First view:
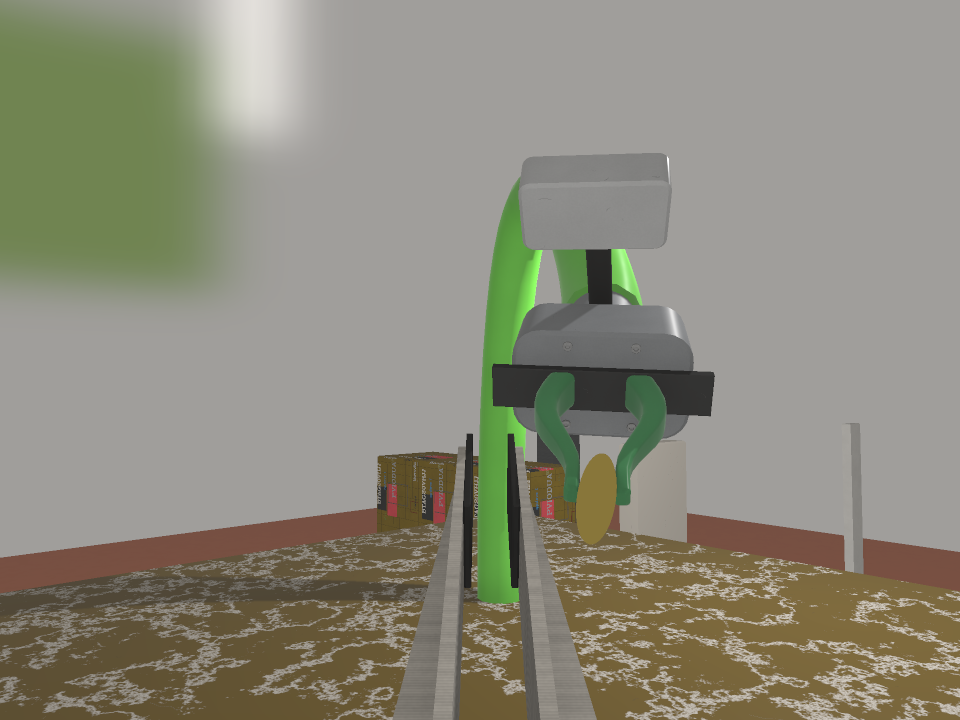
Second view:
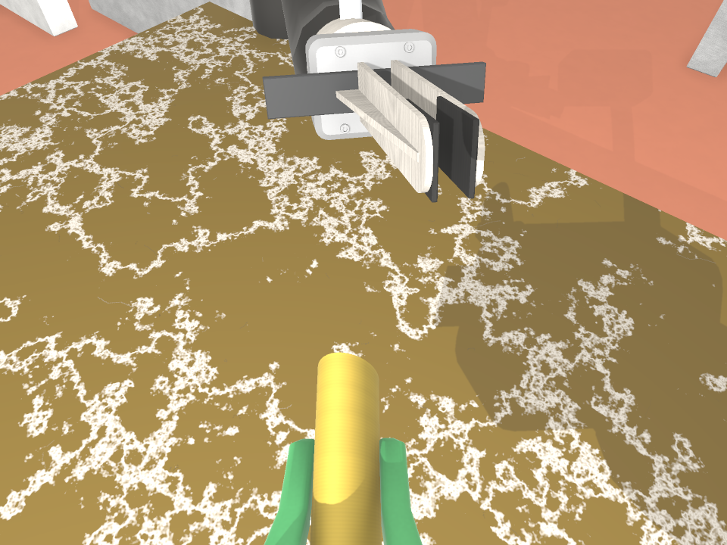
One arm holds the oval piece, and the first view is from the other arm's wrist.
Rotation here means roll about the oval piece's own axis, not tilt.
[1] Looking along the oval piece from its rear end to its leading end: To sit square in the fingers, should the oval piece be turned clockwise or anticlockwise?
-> Clockwise
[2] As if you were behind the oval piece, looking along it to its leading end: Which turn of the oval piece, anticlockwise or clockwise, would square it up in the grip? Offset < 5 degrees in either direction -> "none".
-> Clockwise
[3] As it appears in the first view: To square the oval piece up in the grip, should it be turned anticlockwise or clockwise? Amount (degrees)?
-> 7 degrees anticlockwise
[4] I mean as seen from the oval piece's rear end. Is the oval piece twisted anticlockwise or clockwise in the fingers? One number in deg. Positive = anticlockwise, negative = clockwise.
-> +7
